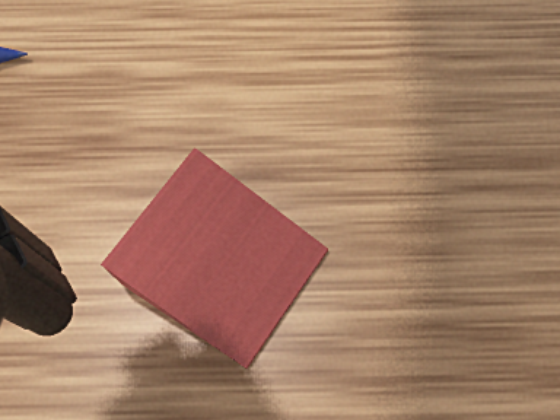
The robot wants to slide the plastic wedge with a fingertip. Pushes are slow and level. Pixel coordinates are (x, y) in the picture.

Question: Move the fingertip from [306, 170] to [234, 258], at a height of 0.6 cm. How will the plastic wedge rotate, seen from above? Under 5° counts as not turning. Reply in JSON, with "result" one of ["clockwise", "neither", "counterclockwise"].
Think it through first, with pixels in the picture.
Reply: In the picture, it goes mostly down.
The center of mass is at [205, 249].
The push's line passes right of the center of mass.
Pushing down, right of the center of mass, turns it clockwise.
Answer: {"result": "clockwise"}
